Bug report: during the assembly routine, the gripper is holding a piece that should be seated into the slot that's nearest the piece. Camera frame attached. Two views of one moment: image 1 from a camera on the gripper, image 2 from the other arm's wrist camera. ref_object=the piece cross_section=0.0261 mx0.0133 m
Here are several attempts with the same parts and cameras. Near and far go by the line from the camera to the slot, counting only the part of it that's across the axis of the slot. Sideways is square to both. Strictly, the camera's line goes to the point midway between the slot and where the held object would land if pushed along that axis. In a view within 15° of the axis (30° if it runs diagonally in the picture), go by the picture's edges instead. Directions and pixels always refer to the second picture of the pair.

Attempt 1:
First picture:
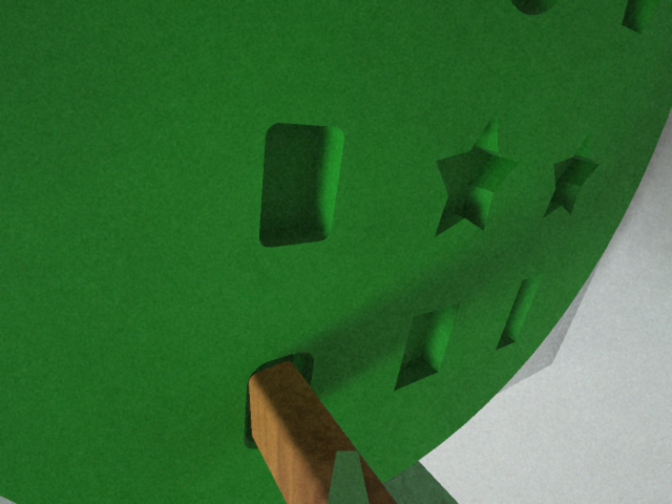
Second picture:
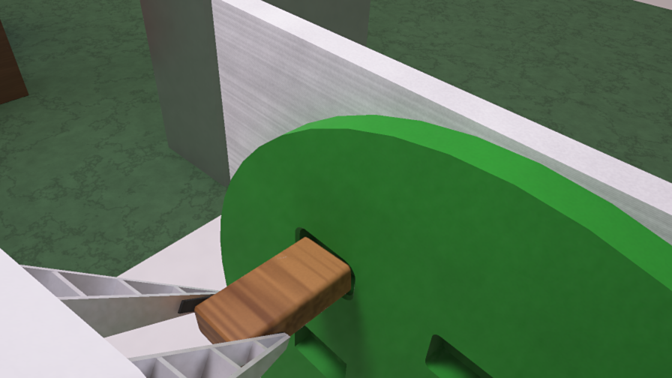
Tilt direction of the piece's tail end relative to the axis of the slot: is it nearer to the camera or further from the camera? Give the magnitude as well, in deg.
0°
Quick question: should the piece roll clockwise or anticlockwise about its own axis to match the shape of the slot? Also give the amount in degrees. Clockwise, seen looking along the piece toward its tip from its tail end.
6° clockwise
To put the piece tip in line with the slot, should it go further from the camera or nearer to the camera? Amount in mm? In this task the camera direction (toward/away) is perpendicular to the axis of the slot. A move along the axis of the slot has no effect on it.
4.1 mm further
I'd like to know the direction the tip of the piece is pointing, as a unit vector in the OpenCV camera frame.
[0.71, -0.42, 0.57]

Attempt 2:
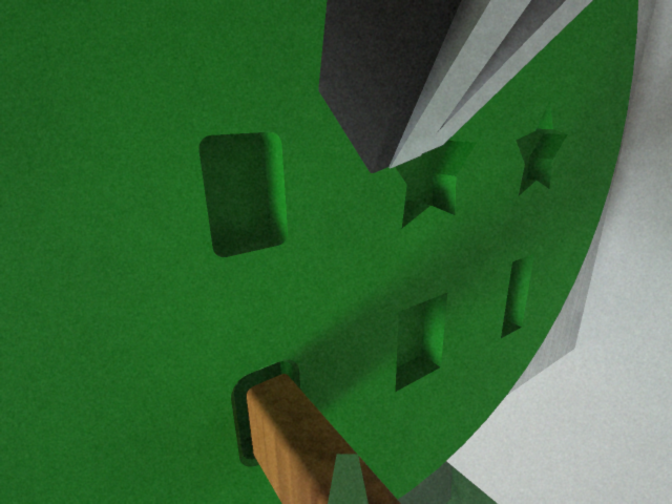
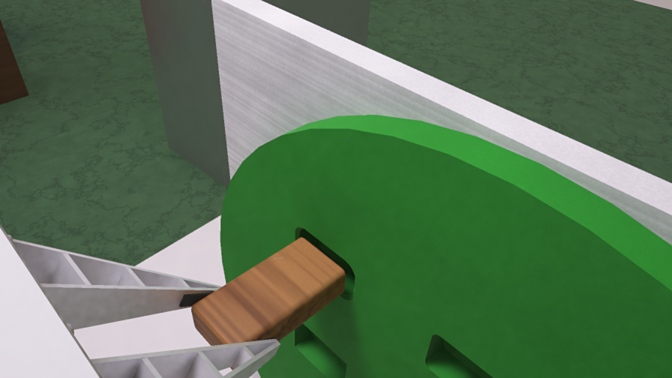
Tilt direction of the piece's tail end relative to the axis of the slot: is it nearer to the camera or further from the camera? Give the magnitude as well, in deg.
0°
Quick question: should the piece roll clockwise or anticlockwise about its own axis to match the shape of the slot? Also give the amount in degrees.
0°
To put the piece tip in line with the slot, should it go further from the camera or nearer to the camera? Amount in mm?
0.0 mm
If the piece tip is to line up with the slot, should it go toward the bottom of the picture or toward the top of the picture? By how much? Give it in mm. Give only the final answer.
0.0 mm
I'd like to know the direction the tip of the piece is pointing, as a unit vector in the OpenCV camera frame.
[0.71, -0.42, 0.57]

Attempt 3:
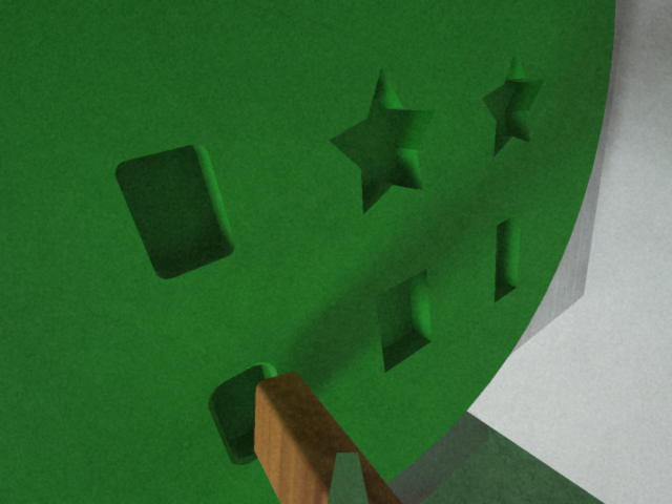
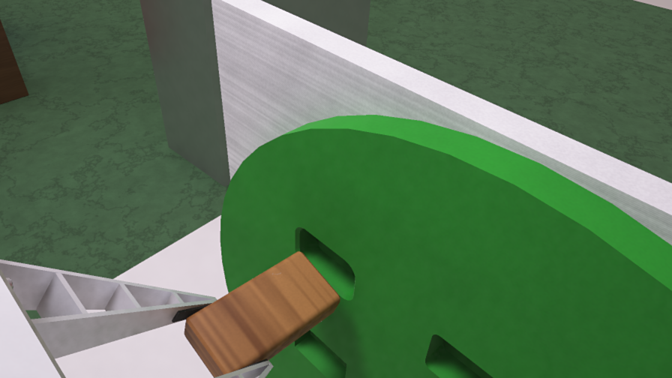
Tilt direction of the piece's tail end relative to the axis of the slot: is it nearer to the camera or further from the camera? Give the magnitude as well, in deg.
2° nearer
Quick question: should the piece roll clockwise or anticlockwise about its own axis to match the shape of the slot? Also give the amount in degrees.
16° anticlockwise
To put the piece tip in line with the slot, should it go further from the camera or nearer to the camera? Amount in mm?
4.0 mm nearer
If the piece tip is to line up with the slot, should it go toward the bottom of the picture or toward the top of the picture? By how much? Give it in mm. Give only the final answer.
4.2 mm up
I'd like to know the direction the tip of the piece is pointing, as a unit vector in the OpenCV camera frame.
[0.71, -0.38, 0.60]
